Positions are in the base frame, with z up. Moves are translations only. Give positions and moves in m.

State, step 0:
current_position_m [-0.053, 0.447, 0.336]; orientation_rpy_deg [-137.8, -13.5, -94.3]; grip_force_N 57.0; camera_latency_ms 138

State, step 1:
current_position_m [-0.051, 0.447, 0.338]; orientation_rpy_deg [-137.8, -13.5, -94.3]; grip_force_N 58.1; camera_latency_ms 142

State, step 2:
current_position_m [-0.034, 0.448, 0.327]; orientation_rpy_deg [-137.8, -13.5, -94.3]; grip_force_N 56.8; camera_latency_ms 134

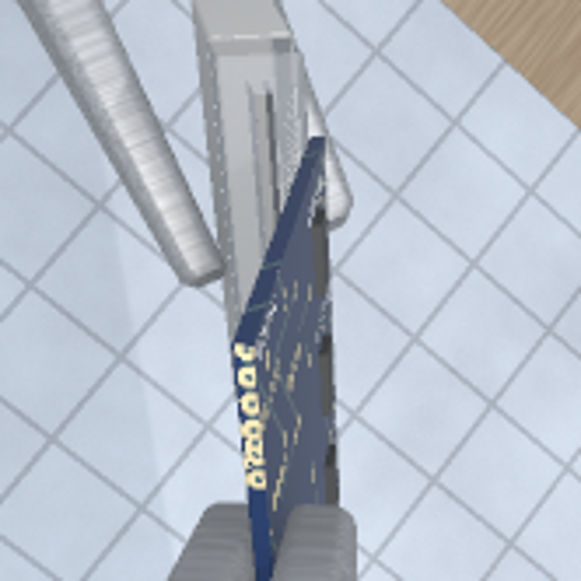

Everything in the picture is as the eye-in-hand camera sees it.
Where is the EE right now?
[-0.034, 0.448, 0.327]
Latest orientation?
[-137.8, -13.5, -94.3]
